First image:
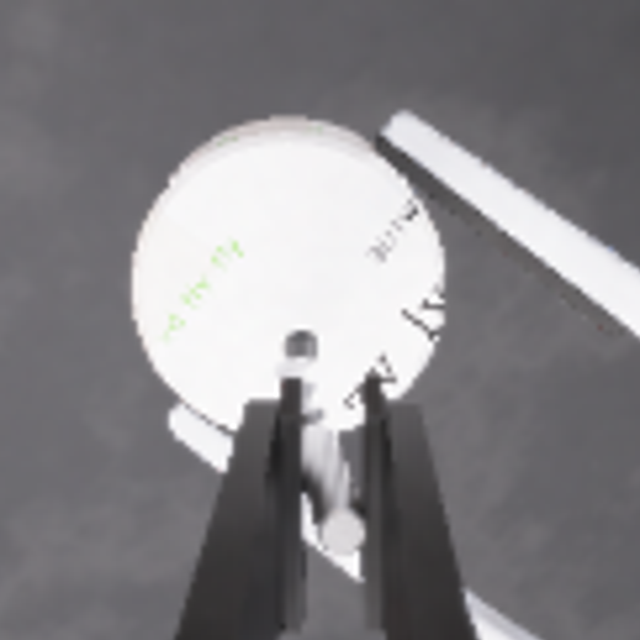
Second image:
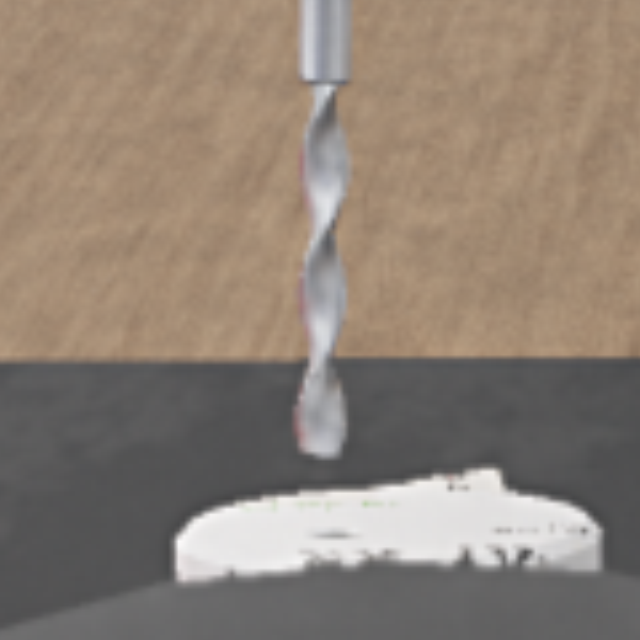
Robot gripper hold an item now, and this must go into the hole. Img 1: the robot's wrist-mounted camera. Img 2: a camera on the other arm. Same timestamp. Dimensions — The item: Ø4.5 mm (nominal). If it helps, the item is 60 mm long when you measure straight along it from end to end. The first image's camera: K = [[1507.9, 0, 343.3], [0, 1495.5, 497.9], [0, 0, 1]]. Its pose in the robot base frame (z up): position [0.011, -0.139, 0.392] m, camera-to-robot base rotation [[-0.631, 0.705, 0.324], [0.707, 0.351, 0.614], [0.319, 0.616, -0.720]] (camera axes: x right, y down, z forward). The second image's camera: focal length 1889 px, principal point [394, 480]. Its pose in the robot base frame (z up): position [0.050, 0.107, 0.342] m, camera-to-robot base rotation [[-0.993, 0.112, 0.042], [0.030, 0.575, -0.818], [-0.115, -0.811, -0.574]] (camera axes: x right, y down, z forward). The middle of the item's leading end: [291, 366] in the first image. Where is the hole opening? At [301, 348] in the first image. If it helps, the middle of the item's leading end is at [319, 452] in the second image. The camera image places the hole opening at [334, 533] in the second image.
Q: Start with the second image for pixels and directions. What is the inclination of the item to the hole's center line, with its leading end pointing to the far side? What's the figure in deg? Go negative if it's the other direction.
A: 3
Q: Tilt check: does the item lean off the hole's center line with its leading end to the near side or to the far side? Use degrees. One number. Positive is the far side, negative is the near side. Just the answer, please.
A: 3
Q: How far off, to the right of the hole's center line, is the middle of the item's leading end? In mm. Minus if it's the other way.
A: -1.1
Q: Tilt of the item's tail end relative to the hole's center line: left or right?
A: right
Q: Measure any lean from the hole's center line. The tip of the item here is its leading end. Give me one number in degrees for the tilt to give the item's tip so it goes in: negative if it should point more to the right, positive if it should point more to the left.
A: -2°
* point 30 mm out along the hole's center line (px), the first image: [303, 412]
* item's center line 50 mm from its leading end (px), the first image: [332, 497]
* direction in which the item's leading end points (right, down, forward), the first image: [-0.11, -0.33, 0.94]
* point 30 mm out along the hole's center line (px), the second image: [325, 200]
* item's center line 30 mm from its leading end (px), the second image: [324, 116]
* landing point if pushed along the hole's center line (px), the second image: [322, 531]
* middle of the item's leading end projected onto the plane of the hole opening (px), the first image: [291, 352]
